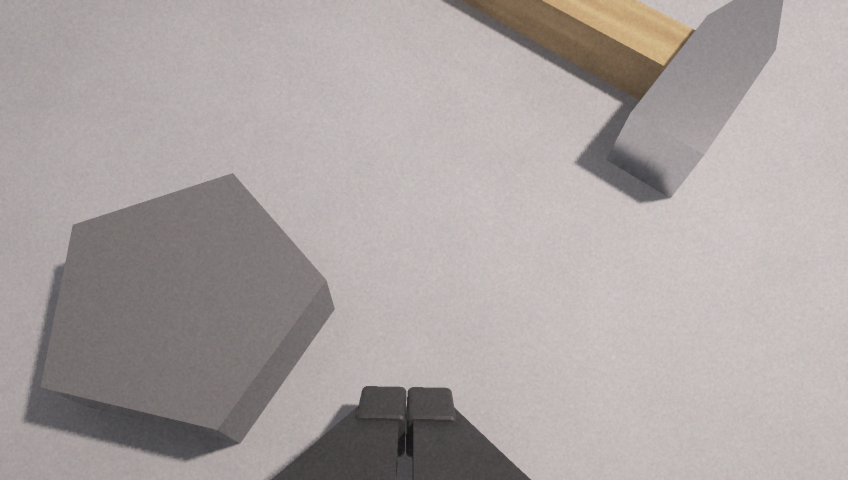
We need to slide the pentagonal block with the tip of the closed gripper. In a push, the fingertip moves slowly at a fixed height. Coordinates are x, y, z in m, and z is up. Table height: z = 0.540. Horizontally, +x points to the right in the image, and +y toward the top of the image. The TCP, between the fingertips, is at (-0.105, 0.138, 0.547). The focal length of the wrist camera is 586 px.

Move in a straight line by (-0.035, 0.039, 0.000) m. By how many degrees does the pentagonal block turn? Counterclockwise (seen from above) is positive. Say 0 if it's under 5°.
34
